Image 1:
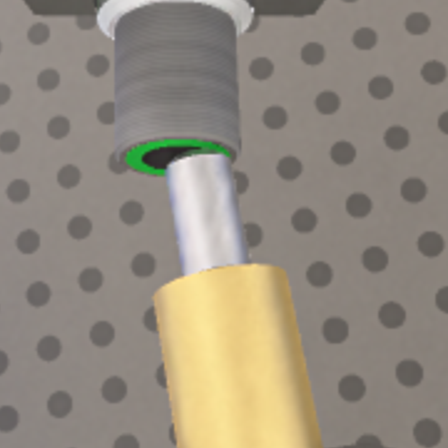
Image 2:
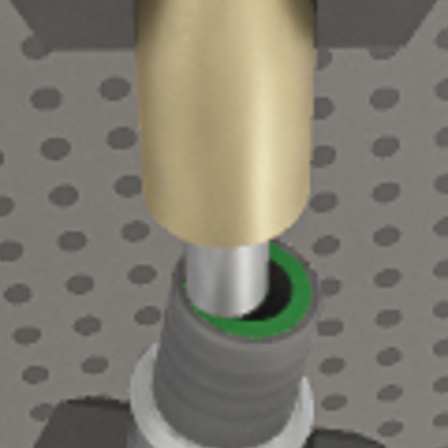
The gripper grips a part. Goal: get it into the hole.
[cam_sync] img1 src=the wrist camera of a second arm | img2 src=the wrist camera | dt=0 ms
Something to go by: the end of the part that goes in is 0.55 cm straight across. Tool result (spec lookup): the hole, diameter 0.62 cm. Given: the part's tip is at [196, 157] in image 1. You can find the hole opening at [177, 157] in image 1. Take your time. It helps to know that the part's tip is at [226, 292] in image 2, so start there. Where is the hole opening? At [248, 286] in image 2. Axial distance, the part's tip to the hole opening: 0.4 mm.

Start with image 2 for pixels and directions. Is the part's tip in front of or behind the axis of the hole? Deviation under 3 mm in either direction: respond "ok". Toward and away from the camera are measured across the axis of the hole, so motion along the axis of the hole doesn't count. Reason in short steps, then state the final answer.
Image 2: leading end at [226, 292], hole at [248, 286]
Image 1: leading end at [196, 157], hole at [177, 157]
Let g be the gap along the axis, d the offset away from image 2's camera, and s the offset to the right in image 2
s ≈ -1.4 mm
In image 2 it looks -0.7 mm out along the axis: 0.65 g + 0.76 d + 0.01 s = -0.7
In image 1 it looks 0.0 mm out along the axis: 0.94 g + 0.34 d - 0.05 s = 0.0
Solving: g = 0.4 mm, d = -1.2 mm
So: ok

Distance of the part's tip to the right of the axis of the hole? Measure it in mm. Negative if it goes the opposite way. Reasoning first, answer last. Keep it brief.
Leading end at [226, 292], hole at [248, 286]
Gap along the axis ≈ 0.4 mm
Pushed straight in, it lands at [225, 296]
Its miss has a component of 19.9 px to the left
Scale that way ≈ 14.67 px/mm
Offset = 19.9 / 14.67 = 1.4 mm
So: -1.4

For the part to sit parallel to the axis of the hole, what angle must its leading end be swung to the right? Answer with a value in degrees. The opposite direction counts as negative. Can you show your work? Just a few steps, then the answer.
Leading end at [226, 292]
20 mm back along its center line: [225, 83]
If it were straight, that would be at [273, 82]
The difference has a component of 46.5 px to the left
At about 16.62 px/mm, that's 46.5 / 16.62 = 2.8 mm
Its back end leans asin(2.8 / 20) = 8° that way, so its leading end points to the right
So: -8

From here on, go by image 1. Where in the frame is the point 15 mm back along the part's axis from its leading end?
[229, 336]

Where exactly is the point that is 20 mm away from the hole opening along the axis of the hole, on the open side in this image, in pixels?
[183, 403]

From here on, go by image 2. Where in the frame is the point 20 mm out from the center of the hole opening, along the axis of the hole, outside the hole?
[297, 78]

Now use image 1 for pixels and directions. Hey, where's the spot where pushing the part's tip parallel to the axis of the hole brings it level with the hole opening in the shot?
[196, 153]
